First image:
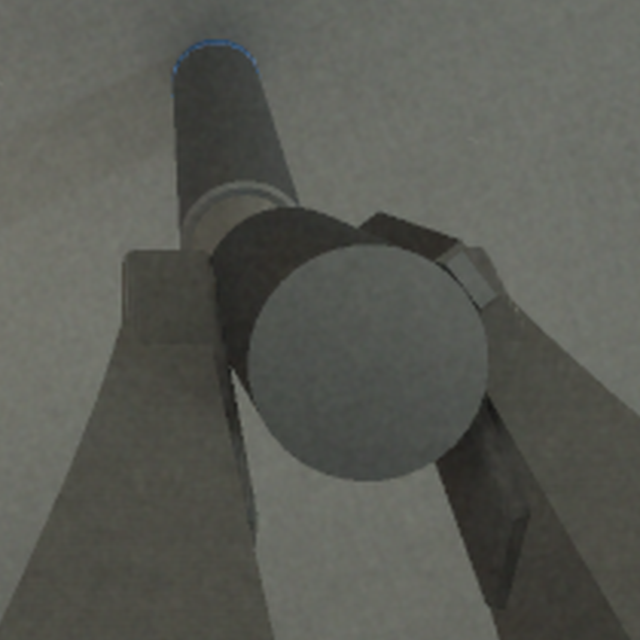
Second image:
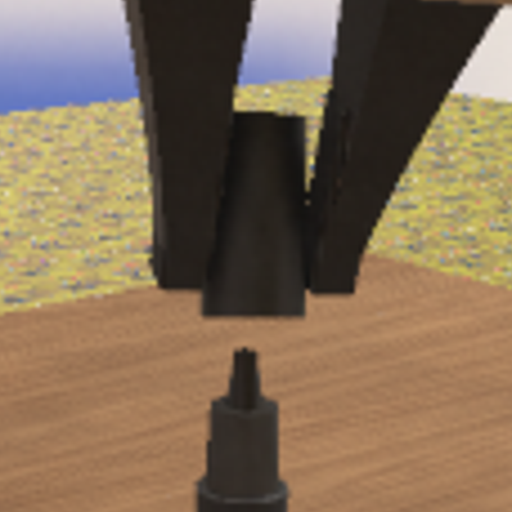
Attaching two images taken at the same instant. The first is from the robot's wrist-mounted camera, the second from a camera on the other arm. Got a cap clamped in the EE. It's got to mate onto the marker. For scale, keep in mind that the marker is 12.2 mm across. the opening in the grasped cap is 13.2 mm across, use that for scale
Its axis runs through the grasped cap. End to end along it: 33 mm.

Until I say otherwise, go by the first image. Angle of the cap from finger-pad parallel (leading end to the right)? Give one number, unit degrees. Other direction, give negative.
1
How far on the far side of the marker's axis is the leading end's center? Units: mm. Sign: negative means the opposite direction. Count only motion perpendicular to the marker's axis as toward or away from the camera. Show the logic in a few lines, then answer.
The first image: leading end at (288, 293), marker at (258, 326)
The second image: leading end at (252, 318), marker at (245, 351)
Let g be the gap along the axis, d the offset away from the first image's camera, and s the offset to the right in the first image
s ≈ 3.6 mm
In the first image it looks -2.7 mm out along the axis: 0.43 g + 0.9 d - 0.03 s = -2.7
In the second image it looks 5.5 mm out along the axis: 0.96 g - 0.25 d + 0.13 s = 5.5
Solving: g = 4.0 mm, d = -4.8 mm
=> -4.8
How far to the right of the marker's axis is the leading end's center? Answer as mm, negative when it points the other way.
3.6
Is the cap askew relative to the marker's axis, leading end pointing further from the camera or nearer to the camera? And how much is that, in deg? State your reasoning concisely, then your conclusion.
Leading end at (288, 293)
30 mm back along its center line: (358, 355)
If it were straight, that would be at (329, 457)
The difference has a component of 87.6 px nearer to the camera
At about 12.03 px/mm, that's 87.6 / 12.03 = 7.3 mm
Its rear end leans asin(7.3 / 30) = 14° that way, so its leading end points further from the camera
=> 14° further
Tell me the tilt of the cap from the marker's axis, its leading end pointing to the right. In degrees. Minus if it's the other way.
-7
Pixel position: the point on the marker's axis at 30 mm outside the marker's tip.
(288, 490)
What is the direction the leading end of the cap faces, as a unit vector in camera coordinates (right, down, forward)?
[0.01, -0.06, 1.00]
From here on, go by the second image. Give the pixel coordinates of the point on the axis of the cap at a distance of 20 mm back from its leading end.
(254, 196)
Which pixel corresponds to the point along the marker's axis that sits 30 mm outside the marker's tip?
(251, 169)
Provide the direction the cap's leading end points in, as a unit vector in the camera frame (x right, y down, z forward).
[-0.02, 1.00, -0.01]
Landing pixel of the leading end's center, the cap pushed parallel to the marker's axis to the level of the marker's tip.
(251, 341)
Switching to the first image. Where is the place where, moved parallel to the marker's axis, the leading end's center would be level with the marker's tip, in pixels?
(284, 276)
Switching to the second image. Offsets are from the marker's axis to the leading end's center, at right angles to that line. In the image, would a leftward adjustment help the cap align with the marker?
Yes
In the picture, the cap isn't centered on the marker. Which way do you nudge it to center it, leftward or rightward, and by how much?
Leftward, 0.9 mm
